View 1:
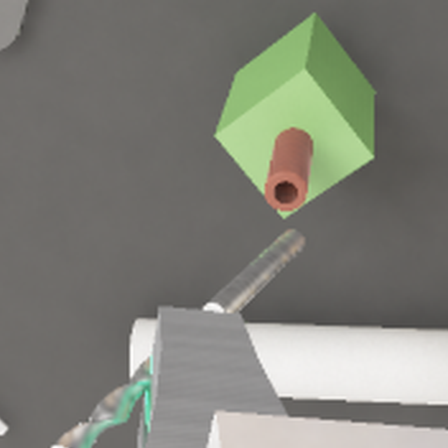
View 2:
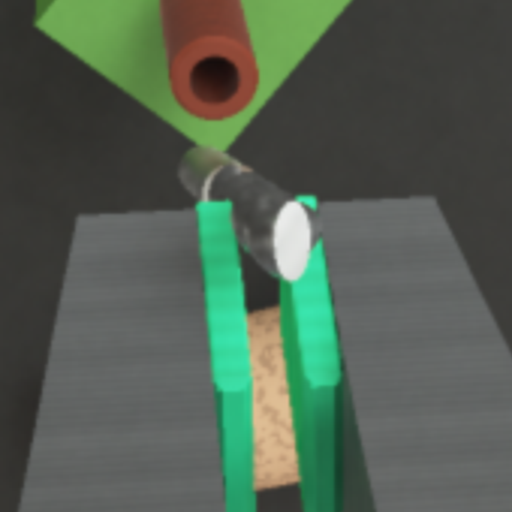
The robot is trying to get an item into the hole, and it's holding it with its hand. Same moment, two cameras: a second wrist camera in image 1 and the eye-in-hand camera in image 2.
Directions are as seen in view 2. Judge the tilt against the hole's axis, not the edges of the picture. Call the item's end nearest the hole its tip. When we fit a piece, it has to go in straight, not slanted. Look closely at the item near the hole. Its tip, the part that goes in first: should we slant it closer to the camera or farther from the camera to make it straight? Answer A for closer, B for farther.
A
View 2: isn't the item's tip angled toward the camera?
no
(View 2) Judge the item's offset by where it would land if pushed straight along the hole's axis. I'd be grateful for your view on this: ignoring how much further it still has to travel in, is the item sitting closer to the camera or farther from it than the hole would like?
farther
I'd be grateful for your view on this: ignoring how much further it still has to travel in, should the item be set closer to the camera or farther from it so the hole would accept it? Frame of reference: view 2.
closer
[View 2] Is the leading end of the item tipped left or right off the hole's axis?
left
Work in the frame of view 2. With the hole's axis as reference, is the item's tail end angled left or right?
right
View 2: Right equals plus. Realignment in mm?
2 mm
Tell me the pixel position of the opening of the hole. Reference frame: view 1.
[285, 192]
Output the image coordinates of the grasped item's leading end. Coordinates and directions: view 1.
[294, 239]
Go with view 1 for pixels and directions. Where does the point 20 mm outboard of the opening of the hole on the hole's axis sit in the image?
[274, 252]
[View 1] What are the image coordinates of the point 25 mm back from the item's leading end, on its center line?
[221, 308]
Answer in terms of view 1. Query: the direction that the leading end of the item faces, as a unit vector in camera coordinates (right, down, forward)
[0.43, -0.41, 0.81]
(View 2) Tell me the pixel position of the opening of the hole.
[214, 80]
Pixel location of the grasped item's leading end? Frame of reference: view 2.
[203, 170]
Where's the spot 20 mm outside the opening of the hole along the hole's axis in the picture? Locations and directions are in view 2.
[234, 178]
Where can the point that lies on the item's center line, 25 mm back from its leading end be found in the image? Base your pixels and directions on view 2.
[230, 191]
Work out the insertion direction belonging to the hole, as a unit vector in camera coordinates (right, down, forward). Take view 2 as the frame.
[-0.08, -0.36, 0.93]
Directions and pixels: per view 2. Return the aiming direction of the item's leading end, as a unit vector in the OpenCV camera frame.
[-0.09, -0.05, 0.99]
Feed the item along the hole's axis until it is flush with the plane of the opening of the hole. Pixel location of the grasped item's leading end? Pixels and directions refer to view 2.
[194, 113]
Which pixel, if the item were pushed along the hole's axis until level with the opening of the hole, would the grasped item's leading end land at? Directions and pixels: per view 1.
[299, 205]
